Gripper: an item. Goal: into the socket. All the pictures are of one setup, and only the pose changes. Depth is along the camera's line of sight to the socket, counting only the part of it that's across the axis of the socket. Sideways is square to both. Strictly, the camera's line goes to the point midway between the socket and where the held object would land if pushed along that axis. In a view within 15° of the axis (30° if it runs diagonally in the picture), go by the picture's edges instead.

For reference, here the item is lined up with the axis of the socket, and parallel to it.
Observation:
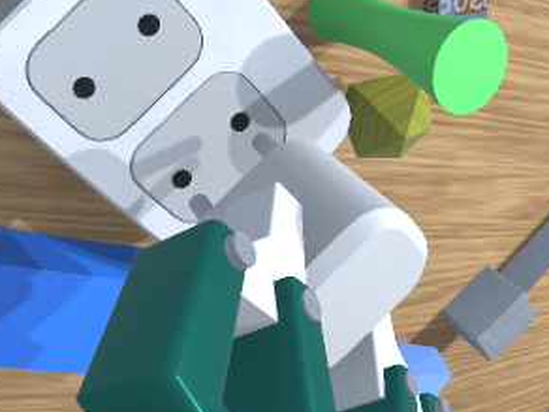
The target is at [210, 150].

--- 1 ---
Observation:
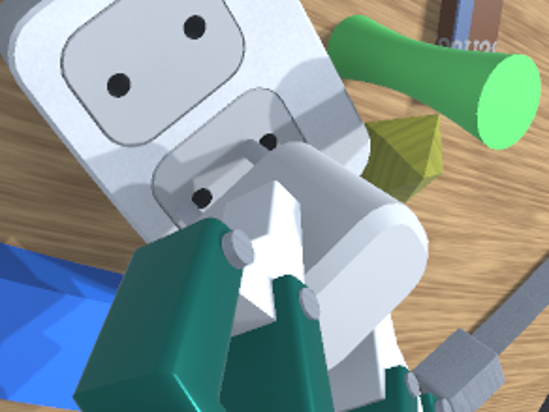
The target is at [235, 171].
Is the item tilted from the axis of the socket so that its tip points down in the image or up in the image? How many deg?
Up, 1°
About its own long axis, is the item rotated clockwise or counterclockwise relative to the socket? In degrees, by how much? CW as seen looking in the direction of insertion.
Counterclockwise, 4°
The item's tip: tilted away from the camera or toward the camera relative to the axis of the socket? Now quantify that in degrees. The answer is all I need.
Toward, 1°
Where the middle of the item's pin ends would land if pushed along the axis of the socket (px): [215, 176]

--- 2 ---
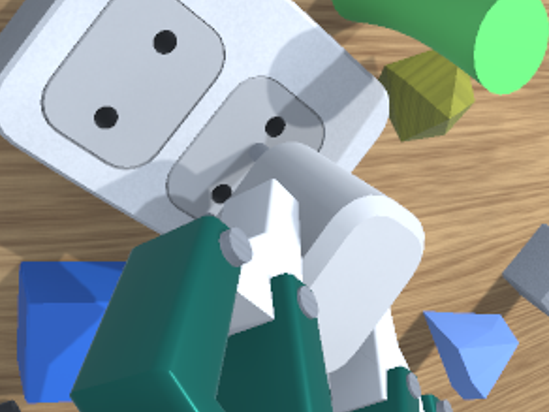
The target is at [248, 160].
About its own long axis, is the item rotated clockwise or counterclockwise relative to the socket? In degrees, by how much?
Counterclockwise, 1°
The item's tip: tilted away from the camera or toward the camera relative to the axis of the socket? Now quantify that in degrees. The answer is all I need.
Away, 5°
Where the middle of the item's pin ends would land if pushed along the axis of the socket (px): [230, 184]

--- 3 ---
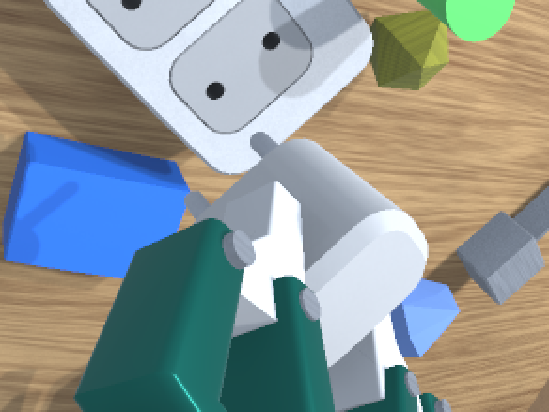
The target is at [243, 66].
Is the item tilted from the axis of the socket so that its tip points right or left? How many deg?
Left, 5°
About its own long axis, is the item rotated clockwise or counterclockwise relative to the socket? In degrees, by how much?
Clockwise, 3°
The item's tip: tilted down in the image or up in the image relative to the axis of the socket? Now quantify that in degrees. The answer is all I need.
Down, 2°
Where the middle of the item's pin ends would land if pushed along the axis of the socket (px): [190, 112]

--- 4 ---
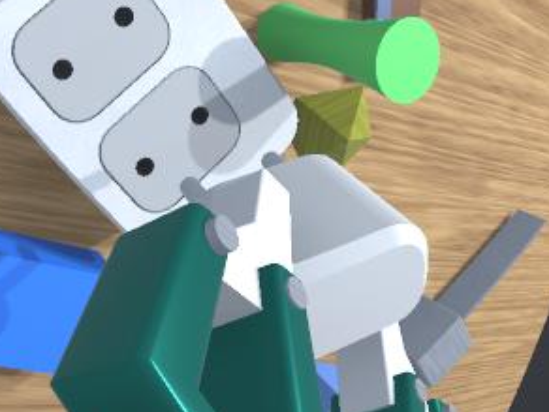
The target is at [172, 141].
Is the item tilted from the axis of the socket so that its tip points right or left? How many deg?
Right, 6°
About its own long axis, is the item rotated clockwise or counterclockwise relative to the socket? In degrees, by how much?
Clockwise, 25°
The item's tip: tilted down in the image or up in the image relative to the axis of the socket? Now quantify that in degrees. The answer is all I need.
Up, 7°
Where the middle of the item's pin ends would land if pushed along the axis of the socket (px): [179, 140]

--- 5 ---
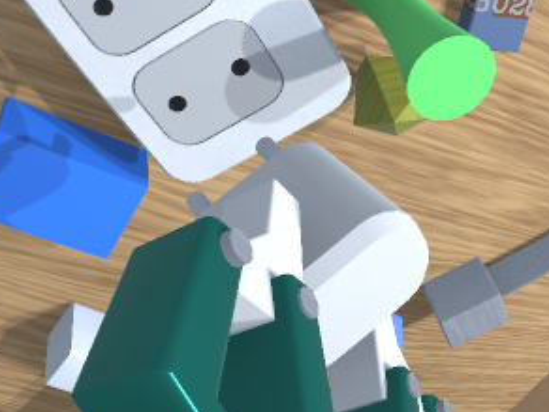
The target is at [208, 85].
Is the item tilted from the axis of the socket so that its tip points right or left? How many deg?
Left, 16°
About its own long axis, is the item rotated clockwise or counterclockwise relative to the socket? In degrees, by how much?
Clockwise, 1°
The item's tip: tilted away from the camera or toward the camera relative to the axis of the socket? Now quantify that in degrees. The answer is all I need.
Away, 8°
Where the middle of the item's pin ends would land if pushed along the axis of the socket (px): [215, 96]

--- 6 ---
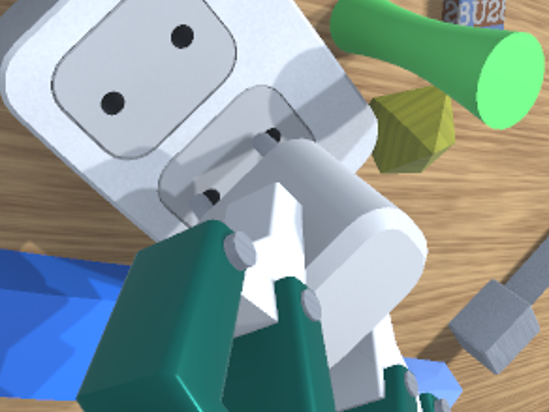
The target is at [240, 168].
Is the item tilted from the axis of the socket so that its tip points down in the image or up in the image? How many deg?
Up, 2°
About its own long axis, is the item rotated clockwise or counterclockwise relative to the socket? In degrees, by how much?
Counterclockwise, 1°
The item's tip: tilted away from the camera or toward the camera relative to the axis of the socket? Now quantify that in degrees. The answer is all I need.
Away, 2°
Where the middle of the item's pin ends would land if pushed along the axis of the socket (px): [226, 169]

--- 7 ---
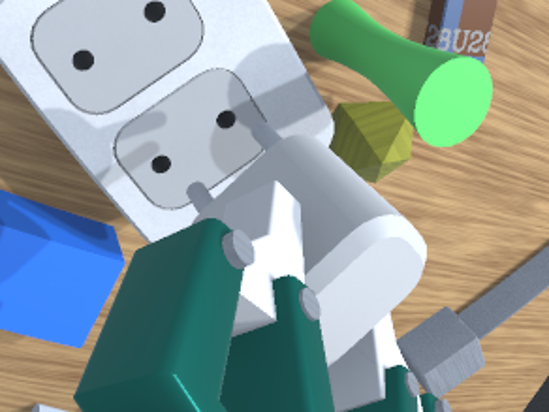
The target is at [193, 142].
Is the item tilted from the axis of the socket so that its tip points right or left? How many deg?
Left, 4°
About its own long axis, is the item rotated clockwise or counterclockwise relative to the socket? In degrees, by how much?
Counterclockwise, 9°
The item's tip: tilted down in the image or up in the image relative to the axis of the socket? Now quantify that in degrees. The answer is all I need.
Up, 2°
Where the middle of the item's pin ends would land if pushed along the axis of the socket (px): [204, 125]
